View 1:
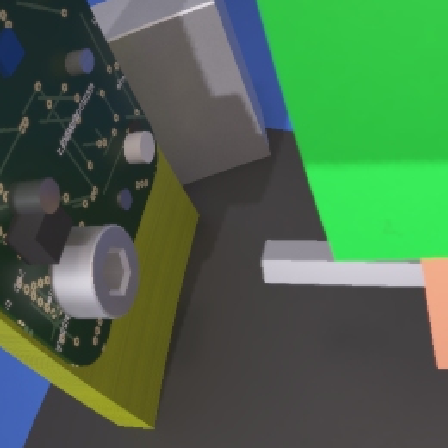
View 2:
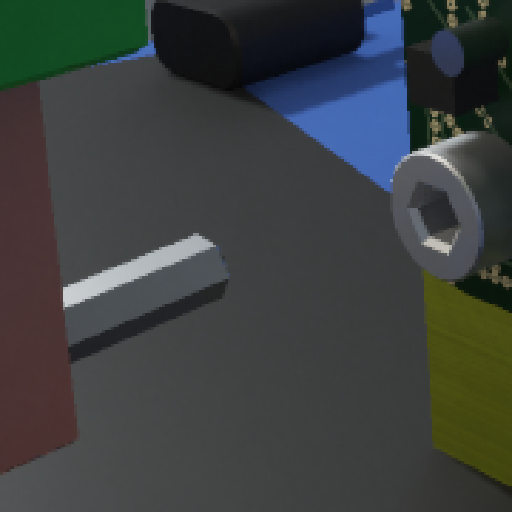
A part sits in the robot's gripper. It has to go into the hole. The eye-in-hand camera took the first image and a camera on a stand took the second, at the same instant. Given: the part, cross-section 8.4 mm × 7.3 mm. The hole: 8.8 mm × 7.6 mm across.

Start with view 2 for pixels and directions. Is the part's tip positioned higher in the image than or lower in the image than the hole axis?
higher
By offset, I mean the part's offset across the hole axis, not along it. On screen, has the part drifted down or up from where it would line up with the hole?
Up
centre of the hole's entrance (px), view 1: (117, 271)
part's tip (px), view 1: (267, 261)
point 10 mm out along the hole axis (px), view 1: (157, 270)
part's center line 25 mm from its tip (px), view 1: (407, 265)
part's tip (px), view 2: (213, 264)
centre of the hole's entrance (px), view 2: (433, 217)
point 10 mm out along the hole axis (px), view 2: (378, 240)
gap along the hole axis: 35.2 mm
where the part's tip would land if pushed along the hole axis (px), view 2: (423, 182)
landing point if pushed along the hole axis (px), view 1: (103, 265)
